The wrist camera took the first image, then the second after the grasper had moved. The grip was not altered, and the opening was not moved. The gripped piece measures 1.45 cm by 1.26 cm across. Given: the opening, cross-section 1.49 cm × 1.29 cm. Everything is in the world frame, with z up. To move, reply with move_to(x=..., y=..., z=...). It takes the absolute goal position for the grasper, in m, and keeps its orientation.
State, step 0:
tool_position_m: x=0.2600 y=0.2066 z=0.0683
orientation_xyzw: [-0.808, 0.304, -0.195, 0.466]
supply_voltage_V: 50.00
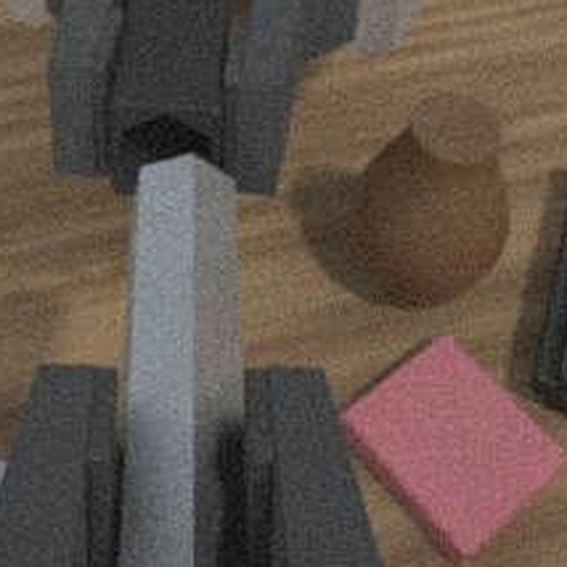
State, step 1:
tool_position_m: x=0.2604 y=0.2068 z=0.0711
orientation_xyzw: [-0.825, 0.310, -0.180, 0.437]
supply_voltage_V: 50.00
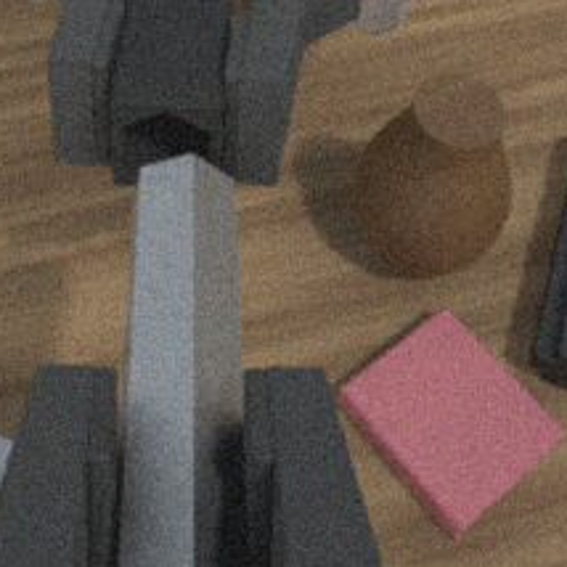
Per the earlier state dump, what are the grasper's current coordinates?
x=0.2604 y=0.2068 z=0.0711

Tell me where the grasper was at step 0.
x=0.2600 y=0.2066 z=0.0683

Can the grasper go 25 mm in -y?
move_to(x=0.2604, y=0.1818, z=0.0711)
